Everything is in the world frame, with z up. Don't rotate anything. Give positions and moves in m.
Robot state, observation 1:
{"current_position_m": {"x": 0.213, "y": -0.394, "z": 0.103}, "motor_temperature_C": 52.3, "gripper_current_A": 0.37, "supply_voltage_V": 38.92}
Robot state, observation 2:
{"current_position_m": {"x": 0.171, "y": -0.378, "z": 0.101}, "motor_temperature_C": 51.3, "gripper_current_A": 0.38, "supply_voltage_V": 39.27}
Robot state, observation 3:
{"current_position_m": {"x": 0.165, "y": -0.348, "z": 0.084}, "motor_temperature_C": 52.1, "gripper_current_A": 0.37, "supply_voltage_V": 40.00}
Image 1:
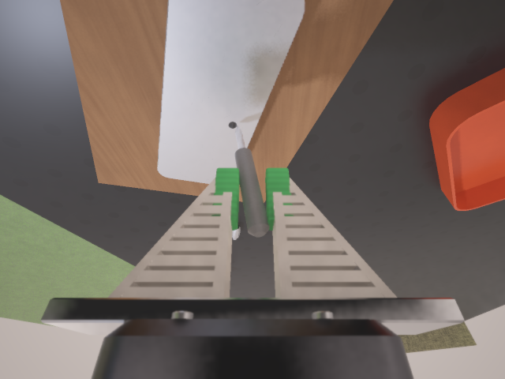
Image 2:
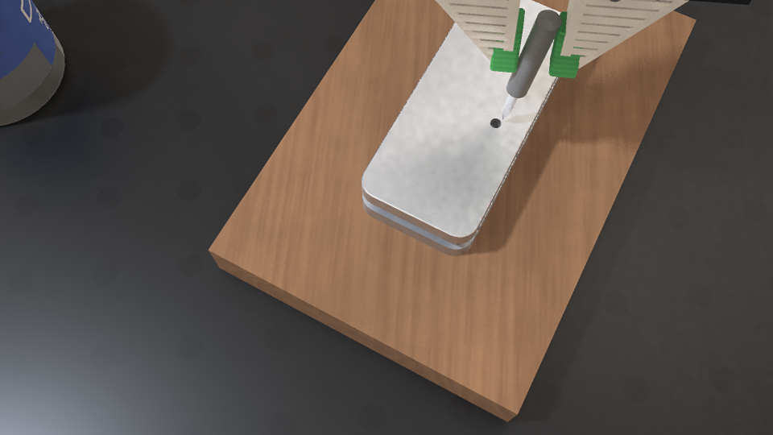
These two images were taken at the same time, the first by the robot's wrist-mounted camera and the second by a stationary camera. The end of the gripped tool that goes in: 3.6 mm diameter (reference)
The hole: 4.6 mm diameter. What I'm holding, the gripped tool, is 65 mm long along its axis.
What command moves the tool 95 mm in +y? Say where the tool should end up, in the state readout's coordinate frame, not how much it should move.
{"x": 0.165, "y": -0.253, "z": 0.084}
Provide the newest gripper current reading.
0.37 A
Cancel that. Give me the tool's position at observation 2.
{"x": 0.171, "y": -0.378, "z": 0.101}
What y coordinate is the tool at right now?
-0.348 m
